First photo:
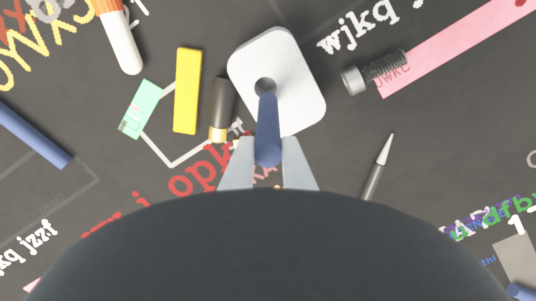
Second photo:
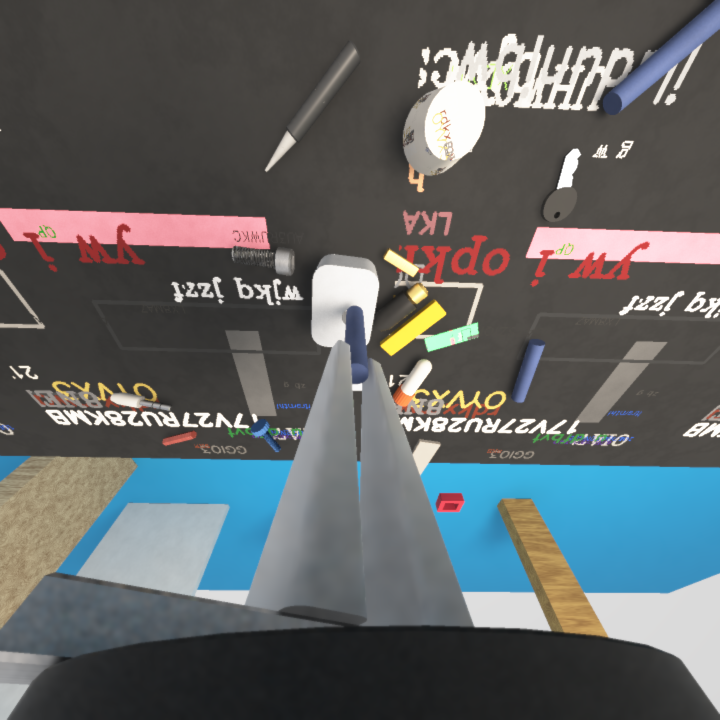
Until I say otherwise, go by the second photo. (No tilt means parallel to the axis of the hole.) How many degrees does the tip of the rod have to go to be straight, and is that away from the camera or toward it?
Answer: 2°, toward the camera

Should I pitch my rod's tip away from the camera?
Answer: No.

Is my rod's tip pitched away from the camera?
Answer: Yes.

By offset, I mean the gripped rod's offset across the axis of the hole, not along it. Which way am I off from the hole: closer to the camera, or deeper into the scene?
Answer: Closer to the camera.

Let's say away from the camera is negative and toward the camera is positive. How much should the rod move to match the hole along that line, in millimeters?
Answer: -6.6 mm

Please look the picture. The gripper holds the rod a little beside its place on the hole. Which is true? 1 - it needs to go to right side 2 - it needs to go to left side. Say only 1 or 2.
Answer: 2

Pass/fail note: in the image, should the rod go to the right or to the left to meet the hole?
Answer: To the left
